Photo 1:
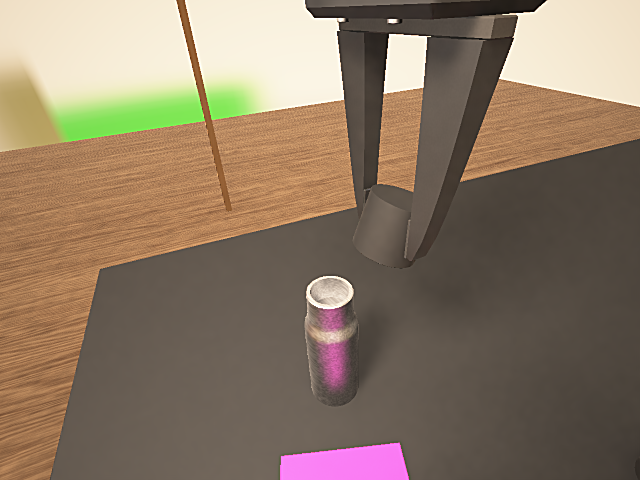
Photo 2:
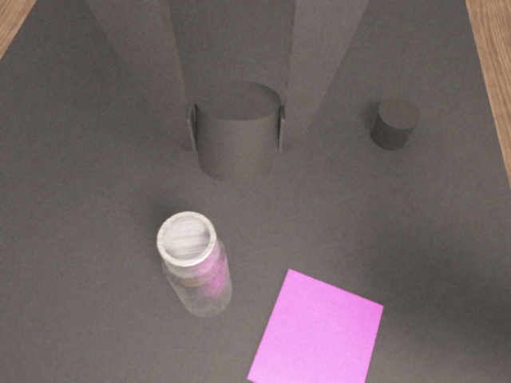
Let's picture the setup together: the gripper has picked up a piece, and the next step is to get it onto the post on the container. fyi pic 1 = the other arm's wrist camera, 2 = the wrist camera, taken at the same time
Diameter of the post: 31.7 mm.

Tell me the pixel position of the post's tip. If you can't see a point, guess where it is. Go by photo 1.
(329, 290)

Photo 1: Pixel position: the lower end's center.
(383, 249)

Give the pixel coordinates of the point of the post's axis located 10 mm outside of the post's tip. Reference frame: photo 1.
(328, 279)

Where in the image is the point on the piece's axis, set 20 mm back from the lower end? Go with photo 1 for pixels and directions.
(396, 217)

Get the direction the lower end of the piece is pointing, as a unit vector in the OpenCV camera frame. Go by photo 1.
[-0.27, 0.85, 0.45]

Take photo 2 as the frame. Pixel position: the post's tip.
(186, 237)

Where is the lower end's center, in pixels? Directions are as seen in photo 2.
(236, 159)

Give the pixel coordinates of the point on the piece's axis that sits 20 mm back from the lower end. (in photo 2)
(237, 122)

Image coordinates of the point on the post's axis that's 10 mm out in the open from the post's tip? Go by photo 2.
(183, 229)

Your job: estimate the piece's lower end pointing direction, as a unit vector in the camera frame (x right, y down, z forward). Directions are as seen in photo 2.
[-0.05, 0.76, 0.65]

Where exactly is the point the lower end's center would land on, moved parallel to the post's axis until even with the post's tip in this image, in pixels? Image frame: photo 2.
(239, 203)

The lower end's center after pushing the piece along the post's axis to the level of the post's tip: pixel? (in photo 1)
(380, 305)

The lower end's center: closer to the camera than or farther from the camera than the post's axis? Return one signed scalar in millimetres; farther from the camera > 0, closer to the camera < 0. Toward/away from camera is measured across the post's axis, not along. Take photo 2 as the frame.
13.6

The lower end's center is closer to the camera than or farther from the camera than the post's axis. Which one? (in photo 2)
Farther

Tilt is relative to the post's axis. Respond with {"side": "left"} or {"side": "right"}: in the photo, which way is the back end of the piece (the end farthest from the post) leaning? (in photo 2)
{"side": "right"}

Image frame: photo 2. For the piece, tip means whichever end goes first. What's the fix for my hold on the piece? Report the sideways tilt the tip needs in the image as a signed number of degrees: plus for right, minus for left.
8°

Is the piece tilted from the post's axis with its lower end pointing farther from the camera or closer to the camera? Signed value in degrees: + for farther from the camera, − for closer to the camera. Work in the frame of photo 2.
-18

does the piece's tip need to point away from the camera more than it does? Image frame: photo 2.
yes

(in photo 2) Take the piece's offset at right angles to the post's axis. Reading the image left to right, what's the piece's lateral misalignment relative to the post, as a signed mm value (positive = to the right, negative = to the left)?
+32.3 mm

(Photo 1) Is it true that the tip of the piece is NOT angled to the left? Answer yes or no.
no

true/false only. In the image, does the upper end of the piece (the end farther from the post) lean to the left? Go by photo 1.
false
